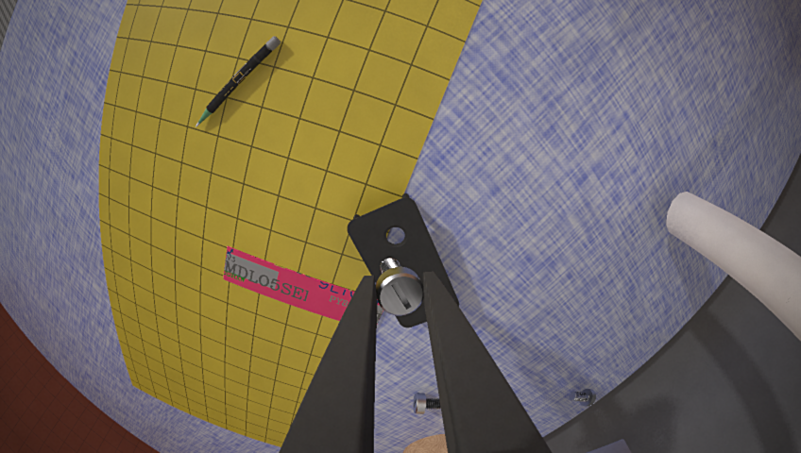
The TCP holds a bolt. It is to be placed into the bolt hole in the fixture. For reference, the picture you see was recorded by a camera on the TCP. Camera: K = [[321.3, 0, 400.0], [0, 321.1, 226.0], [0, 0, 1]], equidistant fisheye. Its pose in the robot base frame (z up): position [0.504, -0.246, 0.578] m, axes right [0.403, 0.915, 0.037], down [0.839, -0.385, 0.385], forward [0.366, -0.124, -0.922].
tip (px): x=389, y=267
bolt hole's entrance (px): x=395, y=236
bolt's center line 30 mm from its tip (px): x=399, y=290
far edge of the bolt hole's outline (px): x=395, y=244
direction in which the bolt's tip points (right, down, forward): [-0.18, -0.26, 0.95]
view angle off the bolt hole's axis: 24 deg
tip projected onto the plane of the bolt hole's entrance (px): x=389, y=243
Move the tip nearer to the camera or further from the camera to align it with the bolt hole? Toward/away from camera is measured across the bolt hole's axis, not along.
nearer
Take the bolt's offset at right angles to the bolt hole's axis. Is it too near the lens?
No
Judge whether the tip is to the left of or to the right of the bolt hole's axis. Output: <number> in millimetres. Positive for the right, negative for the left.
-4.1
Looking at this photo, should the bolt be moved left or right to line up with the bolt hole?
It should be moved right.
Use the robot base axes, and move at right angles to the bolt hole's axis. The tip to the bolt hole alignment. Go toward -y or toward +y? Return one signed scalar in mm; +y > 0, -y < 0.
5.6
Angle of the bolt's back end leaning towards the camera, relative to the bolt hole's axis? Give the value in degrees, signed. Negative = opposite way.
7
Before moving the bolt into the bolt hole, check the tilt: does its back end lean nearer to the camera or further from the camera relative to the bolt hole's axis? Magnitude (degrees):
nearer, 7 deg
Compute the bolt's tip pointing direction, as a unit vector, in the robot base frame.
[0.06, -0.18, -0.98]
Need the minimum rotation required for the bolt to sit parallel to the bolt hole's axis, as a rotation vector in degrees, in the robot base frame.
[11, 3, 0]
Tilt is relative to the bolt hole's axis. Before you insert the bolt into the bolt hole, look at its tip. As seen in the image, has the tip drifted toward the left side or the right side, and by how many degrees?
The left side, 9 degrees
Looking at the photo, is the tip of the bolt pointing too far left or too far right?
It's pointing too far left.
